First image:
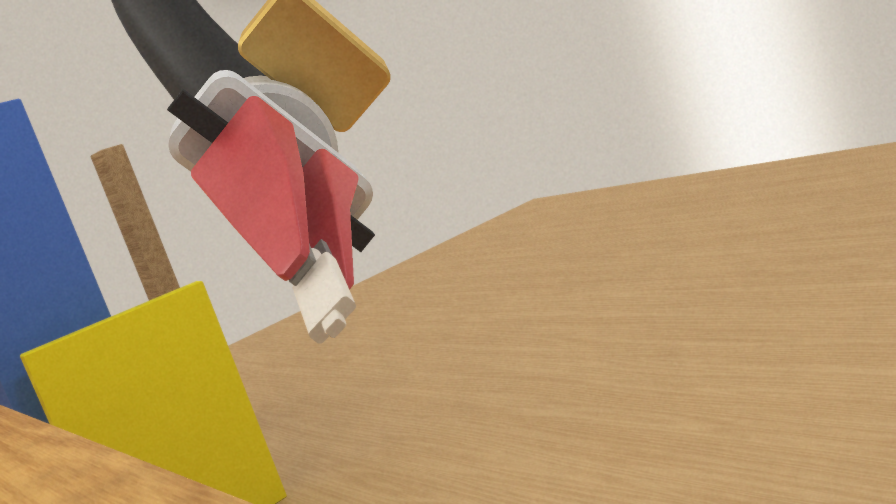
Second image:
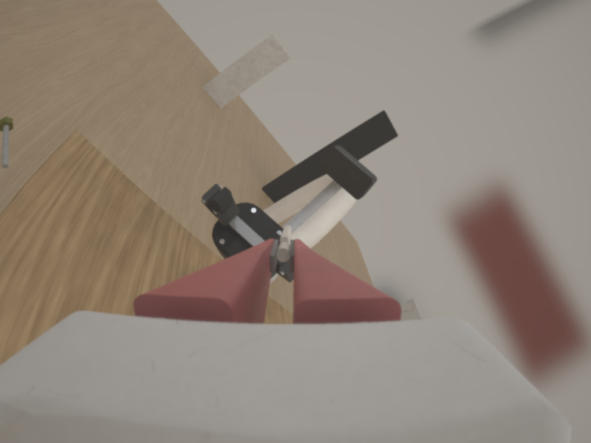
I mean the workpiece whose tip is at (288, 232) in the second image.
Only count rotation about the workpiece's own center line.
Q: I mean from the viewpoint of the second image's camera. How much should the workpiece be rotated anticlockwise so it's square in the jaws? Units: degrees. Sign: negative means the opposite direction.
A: -5
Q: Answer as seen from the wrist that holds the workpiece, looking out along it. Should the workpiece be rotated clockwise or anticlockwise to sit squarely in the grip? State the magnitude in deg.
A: 5° clockwise
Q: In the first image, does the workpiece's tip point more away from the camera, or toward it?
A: Toward
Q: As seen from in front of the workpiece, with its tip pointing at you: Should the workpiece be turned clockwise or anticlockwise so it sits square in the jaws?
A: Anticlockwise
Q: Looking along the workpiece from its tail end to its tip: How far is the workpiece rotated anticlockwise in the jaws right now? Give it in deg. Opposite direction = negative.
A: +5
